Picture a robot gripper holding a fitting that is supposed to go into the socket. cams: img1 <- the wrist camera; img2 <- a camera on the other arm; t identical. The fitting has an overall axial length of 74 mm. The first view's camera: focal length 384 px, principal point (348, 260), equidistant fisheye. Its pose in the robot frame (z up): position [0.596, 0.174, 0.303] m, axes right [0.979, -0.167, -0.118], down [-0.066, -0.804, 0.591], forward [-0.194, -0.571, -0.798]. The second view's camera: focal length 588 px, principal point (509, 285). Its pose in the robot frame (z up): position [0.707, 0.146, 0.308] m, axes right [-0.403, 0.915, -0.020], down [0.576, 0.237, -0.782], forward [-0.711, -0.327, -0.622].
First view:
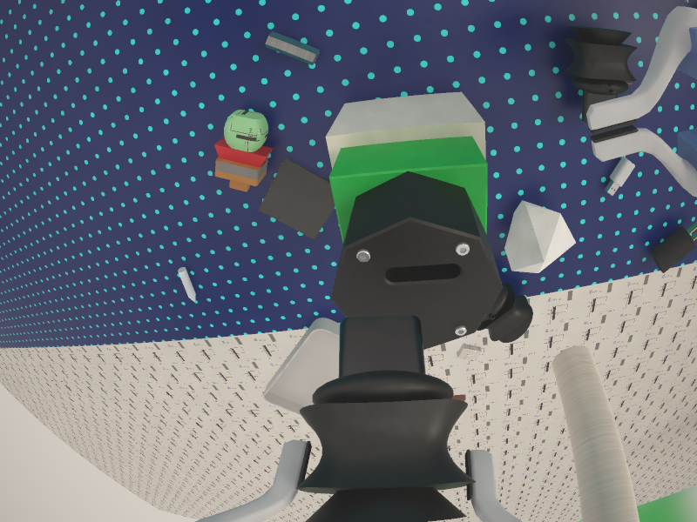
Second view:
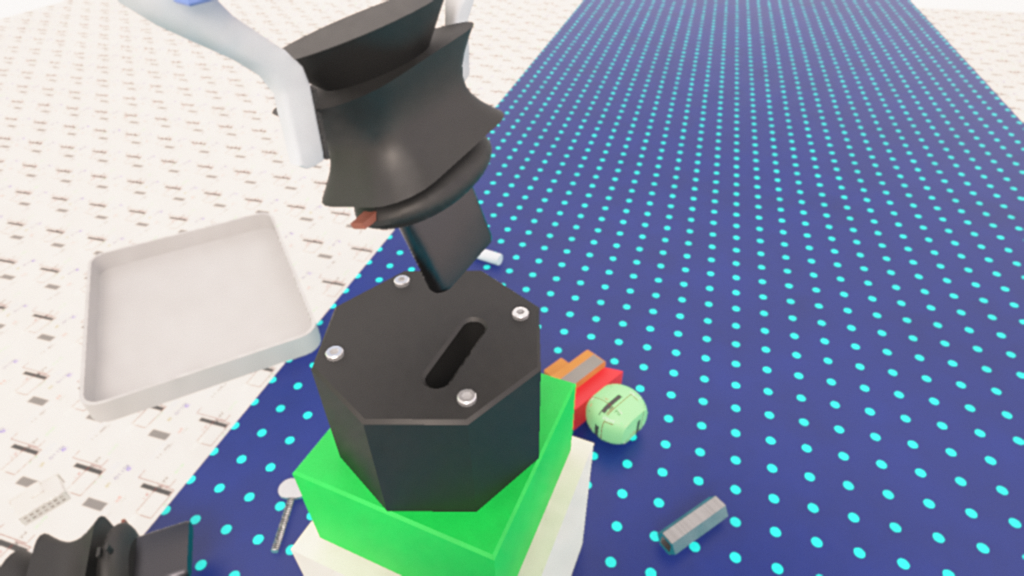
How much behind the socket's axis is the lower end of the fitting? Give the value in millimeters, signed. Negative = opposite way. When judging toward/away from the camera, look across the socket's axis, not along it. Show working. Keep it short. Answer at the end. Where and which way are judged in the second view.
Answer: The second view: tip at (462, 263), socket at (456, 350)
The first view: tip at (380, 320), socket at (423, 274)
Let g be the gap along the axis, d the offset away from the second view's camera, and s the offset to the right in the second view
s ≈ 4.7 mm
In the second view it looks 26.6 mm out along the axis: 0.71 g + 0.7 d - 0.01 s = 26.6
In the first view it looks -17.2 mm across the axis (right is positive): -0.85 d - 0.52 s = -17.2
Solving: g = 20.4 mm, d = 17.4 mm
=> 17.4
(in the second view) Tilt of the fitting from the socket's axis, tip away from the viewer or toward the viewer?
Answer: Toward
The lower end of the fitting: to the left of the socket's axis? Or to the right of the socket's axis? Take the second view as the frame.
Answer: Right
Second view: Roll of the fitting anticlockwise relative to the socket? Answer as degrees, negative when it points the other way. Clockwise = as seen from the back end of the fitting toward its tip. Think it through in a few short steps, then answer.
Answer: Across its tip, its midline runs from (436, 292) to (486, 237)
Matched to the socket, that would run from (441, 293) to (482, 237)
So it's rolled about 7° clockwise
=> -7
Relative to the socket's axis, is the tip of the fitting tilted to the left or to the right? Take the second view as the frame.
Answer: Right
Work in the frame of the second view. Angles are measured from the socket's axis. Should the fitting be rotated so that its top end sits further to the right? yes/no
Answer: yes
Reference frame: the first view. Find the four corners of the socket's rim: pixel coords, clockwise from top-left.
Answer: (384, 269), (460, 265), (460, 279), (386, 284)
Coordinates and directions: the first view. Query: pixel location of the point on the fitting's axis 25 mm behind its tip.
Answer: (382, 382)
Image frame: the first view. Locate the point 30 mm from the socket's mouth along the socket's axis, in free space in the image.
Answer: (425, 328)
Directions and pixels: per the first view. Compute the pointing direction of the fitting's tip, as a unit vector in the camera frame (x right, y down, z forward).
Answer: [0.01, -0.79, 0.61]
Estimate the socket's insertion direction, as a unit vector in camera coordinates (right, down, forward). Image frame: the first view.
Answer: [0.12, -0.59, 0.80]
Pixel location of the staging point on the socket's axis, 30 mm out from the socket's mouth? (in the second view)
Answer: (447, 273)
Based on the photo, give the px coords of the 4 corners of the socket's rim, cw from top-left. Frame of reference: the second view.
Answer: (467, 317), (488, 323), (443, 388), (420, 381)
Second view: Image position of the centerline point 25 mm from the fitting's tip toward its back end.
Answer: (432, 194)
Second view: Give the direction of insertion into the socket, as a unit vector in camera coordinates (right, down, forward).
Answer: [0.02, 0.78, 0.62]
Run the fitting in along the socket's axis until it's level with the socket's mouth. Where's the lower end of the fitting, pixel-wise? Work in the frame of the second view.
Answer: (467, 312)
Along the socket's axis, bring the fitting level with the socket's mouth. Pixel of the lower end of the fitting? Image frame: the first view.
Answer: (382, 286)
